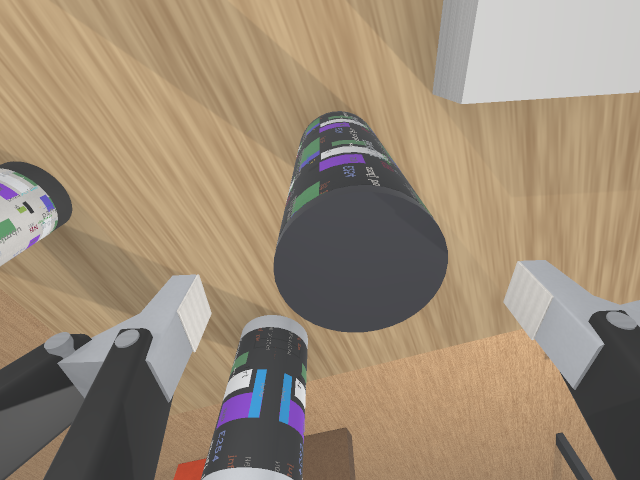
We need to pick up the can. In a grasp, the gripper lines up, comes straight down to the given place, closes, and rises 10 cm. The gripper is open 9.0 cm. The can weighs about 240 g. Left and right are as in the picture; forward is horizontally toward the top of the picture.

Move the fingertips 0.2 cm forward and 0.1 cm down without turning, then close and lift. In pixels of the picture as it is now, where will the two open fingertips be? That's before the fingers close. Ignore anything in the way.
(205, 287) and (508, 275)

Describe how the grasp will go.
The fingers miss it, and close on air.

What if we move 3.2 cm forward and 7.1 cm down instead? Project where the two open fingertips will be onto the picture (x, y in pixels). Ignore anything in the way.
(242, 132) and (447, 121)

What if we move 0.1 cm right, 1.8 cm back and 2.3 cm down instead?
(236, 288) and (465, 279)

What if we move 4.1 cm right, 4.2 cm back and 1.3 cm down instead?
(336, 351) and (560, 343)
